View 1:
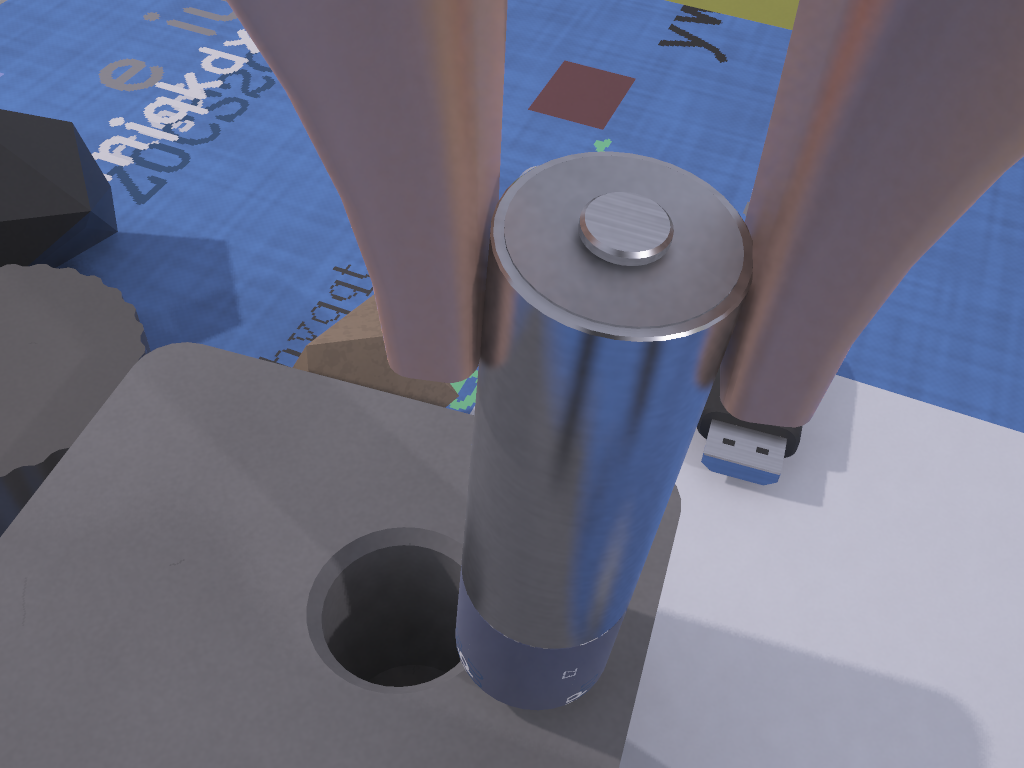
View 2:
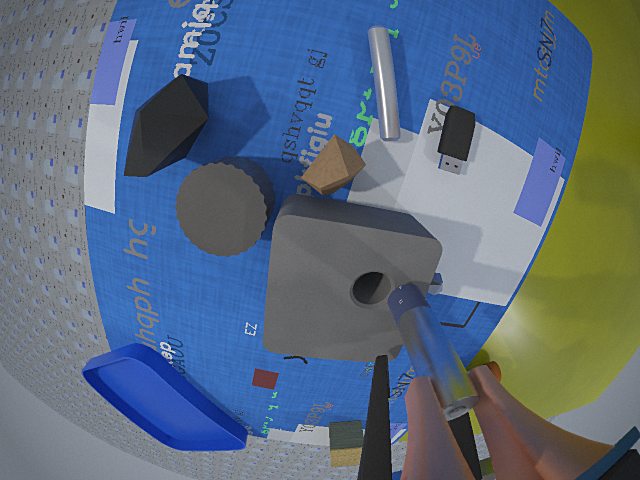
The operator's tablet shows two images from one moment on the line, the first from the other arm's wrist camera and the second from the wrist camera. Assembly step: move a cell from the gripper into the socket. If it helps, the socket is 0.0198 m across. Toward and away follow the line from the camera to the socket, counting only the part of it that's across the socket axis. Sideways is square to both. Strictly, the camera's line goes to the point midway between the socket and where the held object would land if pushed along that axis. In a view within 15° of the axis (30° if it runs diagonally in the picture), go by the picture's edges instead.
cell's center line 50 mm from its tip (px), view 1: (593, 371)
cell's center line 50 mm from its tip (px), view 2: (442, 378)
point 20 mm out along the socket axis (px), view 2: (381, 315)
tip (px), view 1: (533, 635)
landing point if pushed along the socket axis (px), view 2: (402, 294)
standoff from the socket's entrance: 3.0 mm
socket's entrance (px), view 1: (401, 605)
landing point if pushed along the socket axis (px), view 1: (531, 647)
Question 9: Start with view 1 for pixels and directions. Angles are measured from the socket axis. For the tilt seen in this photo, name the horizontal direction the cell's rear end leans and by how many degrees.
Right, 2°
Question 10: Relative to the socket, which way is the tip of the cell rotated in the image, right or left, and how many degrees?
Left, 2 degrees
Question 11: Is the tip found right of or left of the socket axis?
right
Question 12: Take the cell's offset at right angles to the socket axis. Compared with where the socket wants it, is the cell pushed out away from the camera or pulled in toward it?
Pulled in
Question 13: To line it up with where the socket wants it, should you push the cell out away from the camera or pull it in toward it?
Push out
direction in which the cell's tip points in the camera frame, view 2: [-0.07, -0.46, 0.89]
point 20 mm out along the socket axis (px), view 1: (394, 510)
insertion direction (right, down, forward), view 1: [-0.04, 0.67, 0.74]
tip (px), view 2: (404, 297)
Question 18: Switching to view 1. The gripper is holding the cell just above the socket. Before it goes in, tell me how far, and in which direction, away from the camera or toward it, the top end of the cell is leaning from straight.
5 degrees, toward the camera
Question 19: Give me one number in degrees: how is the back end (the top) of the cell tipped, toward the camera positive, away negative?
+5°
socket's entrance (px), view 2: (372, 290)
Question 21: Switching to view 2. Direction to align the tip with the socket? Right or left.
left
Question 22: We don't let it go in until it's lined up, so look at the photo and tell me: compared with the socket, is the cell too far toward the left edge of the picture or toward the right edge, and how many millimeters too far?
Toward the right edge, 13.4 mm
